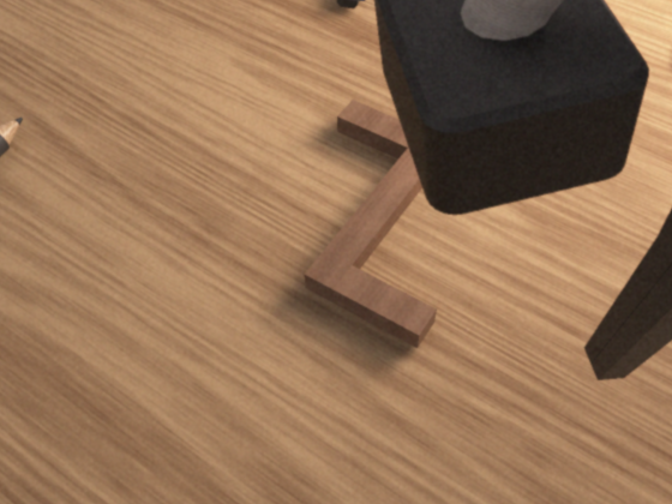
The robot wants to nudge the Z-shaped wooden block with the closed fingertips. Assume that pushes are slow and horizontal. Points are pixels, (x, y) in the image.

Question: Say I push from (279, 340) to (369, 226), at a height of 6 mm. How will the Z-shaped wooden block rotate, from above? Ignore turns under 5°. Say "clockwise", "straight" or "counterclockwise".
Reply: straight
